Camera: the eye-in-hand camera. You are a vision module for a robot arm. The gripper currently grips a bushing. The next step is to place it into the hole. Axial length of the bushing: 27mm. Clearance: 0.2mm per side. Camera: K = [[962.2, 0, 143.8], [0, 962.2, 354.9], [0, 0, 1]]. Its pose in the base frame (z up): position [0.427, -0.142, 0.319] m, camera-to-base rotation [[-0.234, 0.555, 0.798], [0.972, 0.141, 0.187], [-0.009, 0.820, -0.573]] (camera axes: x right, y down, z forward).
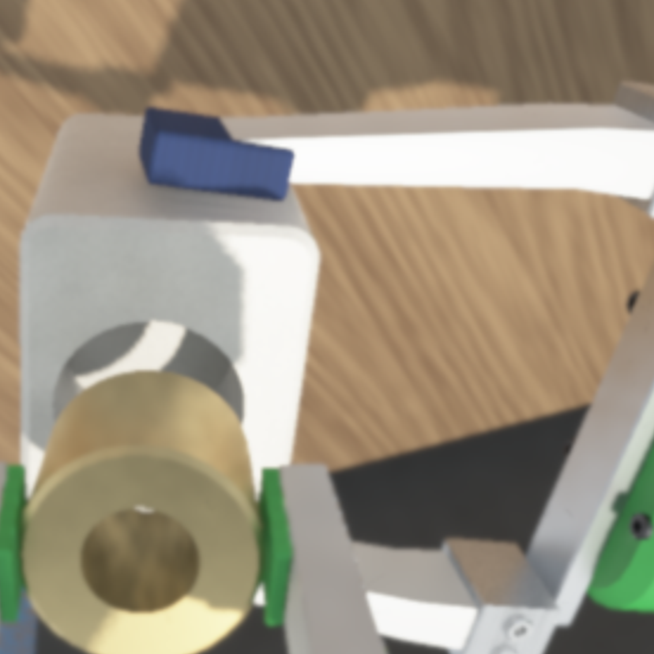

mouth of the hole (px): (149,408)
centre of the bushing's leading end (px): (148,466)
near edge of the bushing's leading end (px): (150,369)
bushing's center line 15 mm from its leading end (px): (144,516)
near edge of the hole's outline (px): (150,321)
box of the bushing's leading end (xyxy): [46, 370, 251, 556]
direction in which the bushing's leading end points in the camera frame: [0.04, -0.32, 0.95]
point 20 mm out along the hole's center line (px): (148,482)

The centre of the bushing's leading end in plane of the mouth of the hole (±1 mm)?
no
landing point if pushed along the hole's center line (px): (149,419)

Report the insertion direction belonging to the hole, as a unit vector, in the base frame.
[0.45, 0.11, -0.88]

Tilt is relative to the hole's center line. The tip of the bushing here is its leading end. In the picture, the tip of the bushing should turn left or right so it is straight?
left

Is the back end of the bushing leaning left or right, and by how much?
Left, 2°

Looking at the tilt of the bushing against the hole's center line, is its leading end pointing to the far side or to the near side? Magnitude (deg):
far side, 8°

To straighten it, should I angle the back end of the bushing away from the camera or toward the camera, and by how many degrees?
Away from the camera, 8 degrees

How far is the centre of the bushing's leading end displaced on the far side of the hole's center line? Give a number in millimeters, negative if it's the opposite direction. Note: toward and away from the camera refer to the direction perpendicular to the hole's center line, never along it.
2.0

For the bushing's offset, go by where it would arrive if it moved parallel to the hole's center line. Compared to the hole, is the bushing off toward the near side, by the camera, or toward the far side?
Toward the far side, 2.0 mm.

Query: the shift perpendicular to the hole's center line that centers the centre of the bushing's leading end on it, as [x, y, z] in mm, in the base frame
[-1.7, -0.4, -0.9]
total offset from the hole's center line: 2.0 mm
